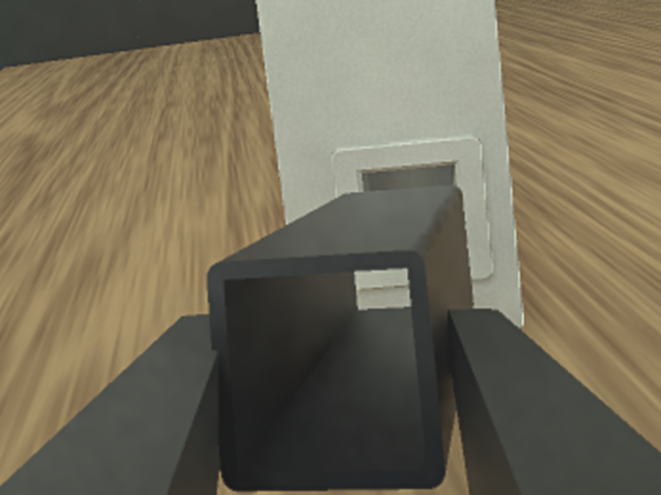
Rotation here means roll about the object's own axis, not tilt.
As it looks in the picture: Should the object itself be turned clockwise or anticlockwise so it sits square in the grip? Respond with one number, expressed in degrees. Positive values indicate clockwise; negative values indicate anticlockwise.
4
